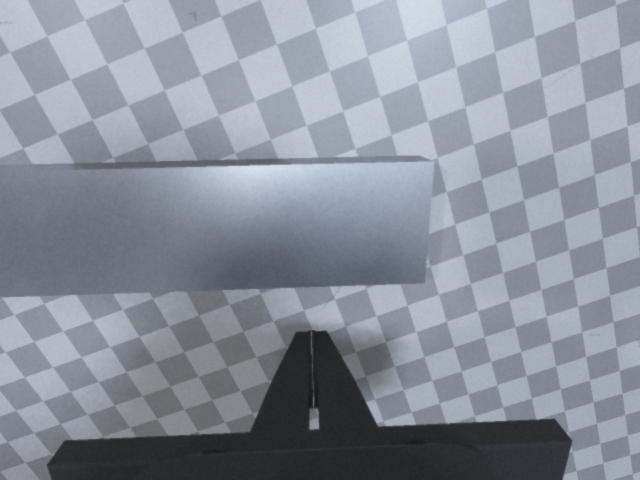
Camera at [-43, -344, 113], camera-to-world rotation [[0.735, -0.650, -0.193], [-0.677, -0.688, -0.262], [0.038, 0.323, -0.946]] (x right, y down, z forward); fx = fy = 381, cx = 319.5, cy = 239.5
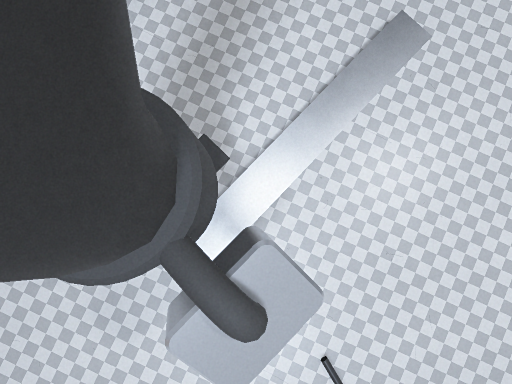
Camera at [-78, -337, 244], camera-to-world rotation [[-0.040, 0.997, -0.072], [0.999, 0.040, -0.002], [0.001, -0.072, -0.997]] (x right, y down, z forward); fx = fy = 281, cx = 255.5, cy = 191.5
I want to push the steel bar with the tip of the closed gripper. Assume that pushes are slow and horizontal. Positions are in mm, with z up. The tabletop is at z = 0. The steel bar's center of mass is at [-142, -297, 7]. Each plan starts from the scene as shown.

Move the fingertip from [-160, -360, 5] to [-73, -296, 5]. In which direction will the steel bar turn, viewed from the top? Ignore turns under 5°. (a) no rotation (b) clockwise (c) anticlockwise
c

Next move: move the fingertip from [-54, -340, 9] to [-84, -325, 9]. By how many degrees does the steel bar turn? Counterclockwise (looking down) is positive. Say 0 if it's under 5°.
0

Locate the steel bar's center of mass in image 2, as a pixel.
[305, 139]

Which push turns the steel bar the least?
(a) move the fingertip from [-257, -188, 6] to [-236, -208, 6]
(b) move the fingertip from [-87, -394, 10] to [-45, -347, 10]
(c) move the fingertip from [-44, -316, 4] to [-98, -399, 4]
(a)
